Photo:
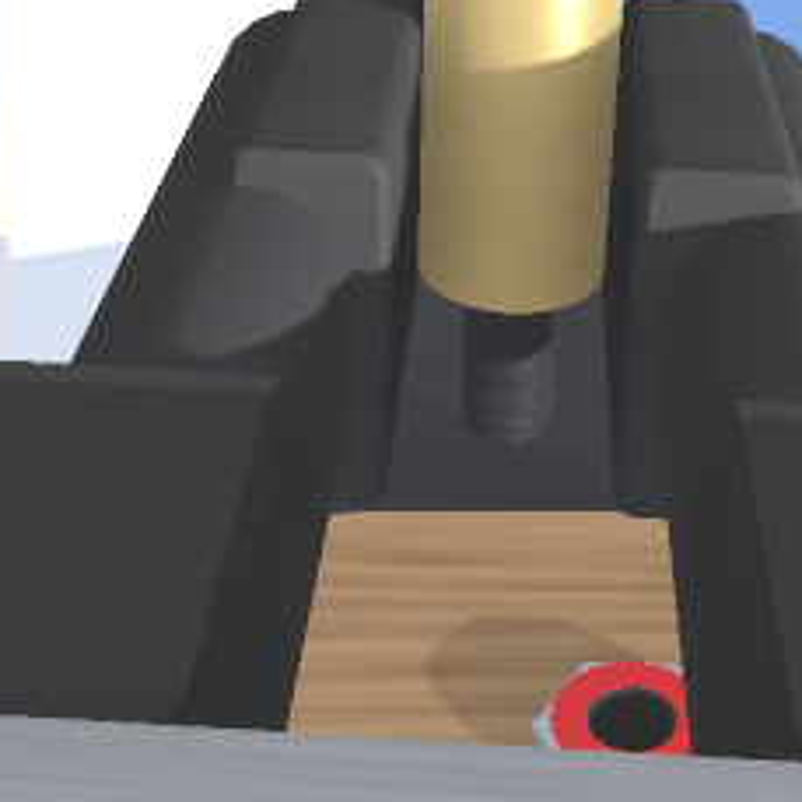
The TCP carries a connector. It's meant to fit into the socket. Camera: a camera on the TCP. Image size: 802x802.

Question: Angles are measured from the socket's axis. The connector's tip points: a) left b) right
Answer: a
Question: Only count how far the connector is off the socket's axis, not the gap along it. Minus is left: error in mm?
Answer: -7.5 mm
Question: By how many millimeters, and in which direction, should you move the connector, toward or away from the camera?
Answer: 1.8 mm toward the camera
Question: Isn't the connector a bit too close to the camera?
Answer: No
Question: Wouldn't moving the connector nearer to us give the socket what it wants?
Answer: Yes
